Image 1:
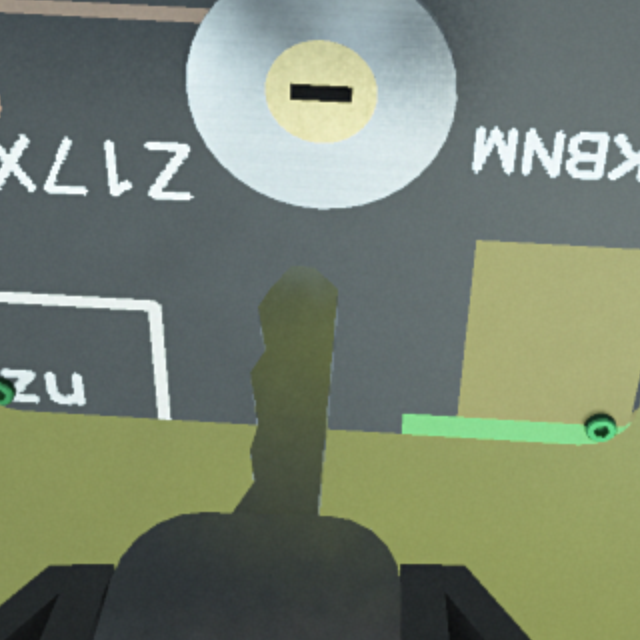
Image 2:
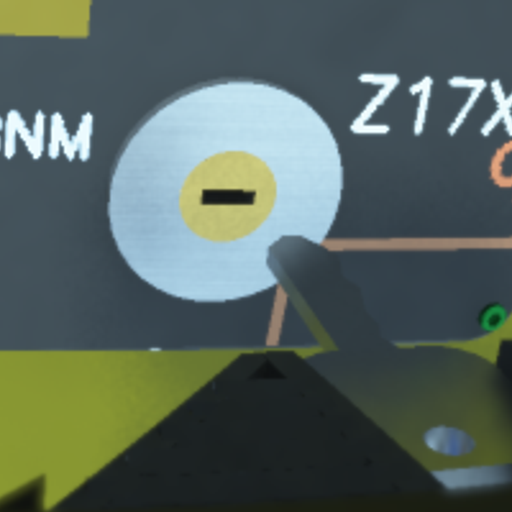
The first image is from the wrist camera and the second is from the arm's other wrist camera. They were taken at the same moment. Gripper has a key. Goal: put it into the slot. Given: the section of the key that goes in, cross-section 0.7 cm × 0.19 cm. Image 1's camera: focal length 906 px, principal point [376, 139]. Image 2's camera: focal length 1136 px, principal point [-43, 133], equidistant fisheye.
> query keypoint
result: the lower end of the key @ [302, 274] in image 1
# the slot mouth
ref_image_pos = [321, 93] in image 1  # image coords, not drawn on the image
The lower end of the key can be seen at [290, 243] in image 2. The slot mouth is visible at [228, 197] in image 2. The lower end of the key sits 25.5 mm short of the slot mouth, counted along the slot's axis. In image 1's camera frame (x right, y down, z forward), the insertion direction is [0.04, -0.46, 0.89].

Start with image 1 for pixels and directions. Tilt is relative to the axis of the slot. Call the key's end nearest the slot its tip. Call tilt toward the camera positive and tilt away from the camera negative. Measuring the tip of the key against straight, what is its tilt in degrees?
+5°

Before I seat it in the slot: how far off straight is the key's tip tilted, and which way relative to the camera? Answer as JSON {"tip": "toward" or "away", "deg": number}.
{"tip": "toward", "deg": 5}

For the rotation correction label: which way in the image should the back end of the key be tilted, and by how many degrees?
Left, 2°

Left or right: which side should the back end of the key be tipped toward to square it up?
Left

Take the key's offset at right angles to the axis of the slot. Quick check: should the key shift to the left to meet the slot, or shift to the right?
It should shift to the left.

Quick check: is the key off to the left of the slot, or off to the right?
It's off to the right.

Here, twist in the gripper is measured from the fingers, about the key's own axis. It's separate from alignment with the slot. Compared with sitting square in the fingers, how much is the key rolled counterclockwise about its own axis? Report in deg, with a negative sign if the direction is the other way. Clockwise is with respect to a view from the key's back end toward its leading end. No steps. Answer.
-1

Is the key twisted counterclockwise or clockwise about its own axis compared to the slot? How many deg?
counterclockwise, 2°

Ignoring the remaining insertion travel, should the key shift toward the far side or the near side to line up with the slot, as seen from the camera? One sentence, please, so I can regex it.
It should shift toward the near side.

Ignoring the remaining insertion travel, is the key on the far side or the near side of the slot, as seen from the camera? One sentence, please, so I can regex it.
It is on the far side.
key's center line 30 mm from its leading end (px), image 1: [260, 576]
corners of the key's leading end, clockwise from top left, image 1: [291, 266], [313, 266], [314, 281], [292, 281]
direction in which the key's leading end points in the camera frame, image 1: [0.03, -0.54, 0.84]
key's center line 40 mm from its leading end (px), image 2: [439, 448]
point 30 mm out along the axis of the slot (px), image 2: [298, 322]
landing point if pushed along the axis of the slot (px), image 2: [229, 146]
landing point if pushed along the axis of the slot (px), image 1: [327, 147]
